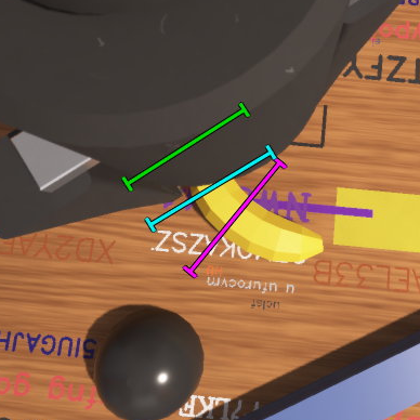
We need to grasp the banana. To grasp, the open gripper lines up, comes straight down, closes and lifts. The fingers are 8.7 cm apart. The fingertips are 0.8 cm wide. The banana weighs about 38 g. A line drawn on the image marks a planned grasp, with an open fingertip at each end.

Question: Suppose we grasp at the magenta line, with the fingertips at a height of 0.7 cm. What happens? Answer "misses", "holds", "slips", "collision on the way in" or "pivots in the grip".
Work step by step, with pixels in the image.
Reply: Open fingertips: [189, 271] and [279, 162]
Way in: clear.
The fingers overlap it by 1.7 cm from their tips.
Width at the pads: 2.7 cm
Once gripped, the pads press on it head-on.
Weight: about 38 g
Center of mass: [243, 212], 0.4 cm horizontally from the middle of where it's gripped
The pads can hold that.
Answer: holds
